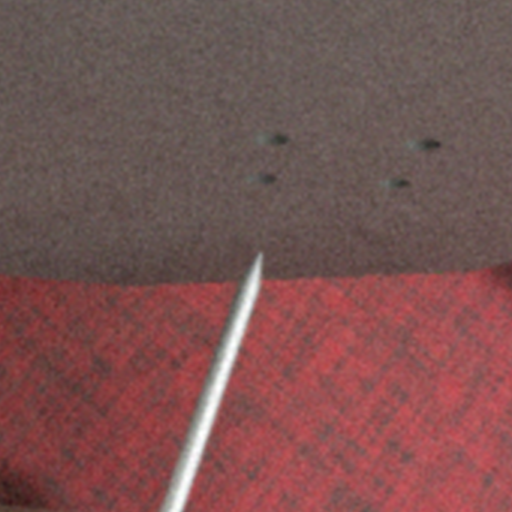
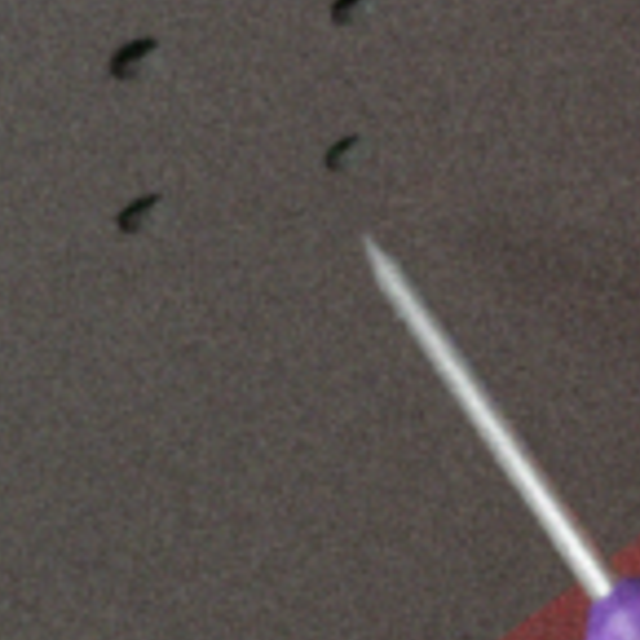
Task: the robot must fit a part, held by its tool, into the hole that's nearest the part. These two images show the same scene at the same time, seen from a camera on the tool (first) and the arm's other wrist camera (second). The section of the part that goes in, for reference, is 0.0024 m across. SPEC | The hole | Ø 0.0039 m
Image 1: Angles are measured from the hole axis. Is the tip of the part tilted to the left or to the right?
The tip is tilted to the right.
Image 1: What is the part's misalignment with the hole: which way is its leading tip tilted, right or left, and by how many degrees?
Right, 19 degrees
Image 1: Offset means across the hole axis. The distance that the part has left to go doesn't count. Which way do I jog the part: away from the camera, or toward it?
away
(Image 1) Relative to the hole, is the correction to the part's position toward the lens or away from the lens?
Away from the lens
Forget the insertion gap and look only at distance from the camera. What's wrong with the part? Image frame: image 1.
Too close to the camera.
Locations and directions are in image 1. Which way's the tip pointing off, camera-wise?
Toward the camera.
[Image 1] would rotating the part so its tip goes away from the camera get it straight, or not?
yes
